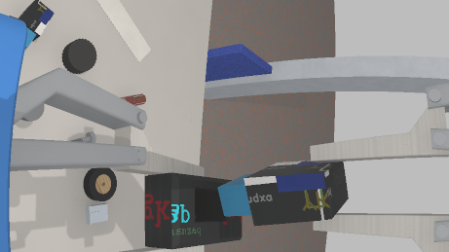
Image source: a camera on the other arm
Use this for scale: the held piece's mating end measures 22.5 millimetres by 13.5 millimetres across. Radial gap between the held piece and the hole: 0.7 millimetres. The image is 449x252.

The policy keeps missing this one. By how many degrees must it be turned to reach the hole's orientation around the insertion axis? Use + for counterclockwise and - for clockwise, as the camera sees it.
-19°
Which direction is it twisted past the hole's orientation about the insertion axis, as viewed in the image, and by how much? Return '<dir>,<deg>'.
counterclockwise,19
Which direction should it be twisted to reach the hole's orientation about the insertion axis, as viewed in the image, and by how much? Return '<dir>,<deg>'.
clockwise,19
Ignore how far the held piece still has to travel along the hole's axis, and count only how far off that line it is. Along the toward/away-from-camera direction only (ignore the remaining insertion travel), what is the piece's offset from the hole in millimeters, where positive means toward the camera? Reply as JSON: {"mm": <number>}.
{"mm": -5.2}
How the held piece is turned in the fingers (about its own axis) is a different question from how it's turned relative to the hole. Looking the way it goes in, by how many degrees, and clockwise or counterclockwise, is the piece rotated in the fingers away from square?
It's rotated 15° counterclockwise away from square.
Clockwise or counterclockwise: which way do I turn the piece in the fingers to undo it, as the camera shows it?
clockwise
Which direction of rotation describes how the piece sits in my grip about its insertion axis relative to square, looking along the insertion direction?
Counterclockwise
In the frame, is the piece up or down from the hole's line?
It's up from the line in the frame.
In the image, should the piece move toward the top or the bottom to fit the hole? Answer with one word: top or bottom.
bottom
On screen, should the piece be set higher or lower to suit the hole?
lower
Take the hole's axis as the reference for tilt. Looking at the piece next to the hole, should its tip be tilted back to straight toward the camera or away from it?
Its tip should be tilted back toward the camera.
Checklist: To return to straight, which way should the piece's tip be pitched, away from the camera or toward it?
The tip should be pitched 2° toward the camera.
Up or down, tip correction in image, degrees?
Up 2°
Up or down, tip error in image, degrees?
Down 2°
